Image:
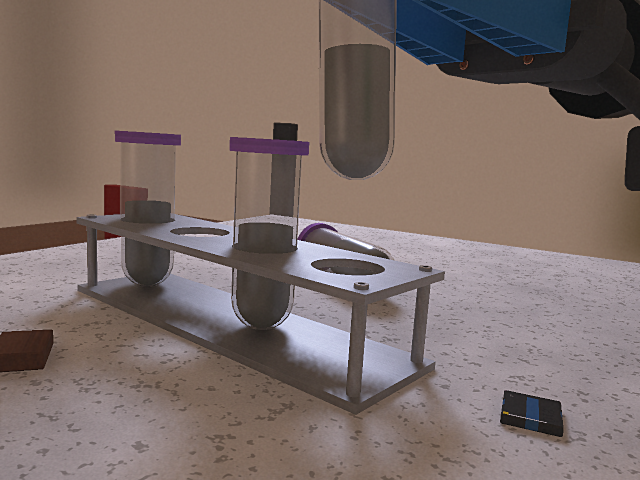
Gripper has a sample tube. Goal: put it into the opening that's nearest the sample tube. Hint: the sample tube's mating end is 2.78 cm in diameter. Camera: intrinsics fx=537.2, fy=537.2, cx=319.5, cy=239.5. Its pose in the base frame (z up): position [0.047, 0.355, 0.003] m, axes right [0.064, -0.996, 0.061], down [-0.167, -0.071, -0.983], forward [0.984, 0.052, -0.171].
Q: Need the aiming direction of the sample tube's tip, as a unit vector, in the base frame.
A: [-0.05, -0.07, -1.00]
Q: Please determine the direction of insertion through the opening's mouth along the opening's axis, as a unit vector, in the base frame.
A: [0.00, 0.00, -1.00]
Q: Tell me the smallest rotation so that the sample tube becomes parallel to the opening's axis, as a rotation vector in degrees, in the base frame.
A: [4, -3, 0]
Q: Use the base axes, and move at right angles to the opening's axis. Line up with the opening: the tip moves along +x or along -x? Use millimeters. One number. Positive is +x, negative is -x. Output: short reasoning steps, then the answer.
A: Move right ≈ -1.0 mm, along [-0.01, -1.00, 0.00]
Move farther from the camera ≈ 1.1 mm, along [1.00, -0.01, 0.00]
x: -1.0 × -0.01 + 1.1 × 1.0 = 1.1 mm
So: 1.1
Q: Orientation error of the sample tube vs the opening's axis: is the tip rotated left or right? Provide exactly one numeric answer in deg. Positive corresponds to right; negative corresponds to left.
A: 4
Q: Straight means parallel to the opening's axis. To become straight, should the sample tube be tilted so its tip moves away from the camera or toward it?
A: It should be tilted so its tip moves away from the camera.
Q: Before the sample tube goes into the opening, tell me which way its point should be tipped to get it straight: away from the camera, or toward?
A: Away
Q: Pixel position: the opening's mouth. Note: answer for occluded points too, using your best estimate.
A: (347, 266)
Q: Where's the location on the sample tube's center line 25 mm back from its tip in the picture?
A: (357, 111)
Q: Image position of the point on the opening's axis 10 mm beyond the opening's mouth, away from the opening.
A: (349, 240)
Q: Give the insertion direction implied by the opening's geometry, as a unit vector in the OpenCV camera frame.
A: [-0.06, 0.98, 0.17]
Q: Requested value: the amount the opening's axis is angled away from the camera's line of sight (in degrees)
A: 78
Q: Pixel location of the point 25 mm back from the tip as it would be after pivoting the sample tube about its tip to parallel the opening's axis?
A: (361, 110)
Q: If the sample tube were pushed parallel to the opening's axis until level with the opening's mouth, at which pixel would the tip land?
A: (350, 267)
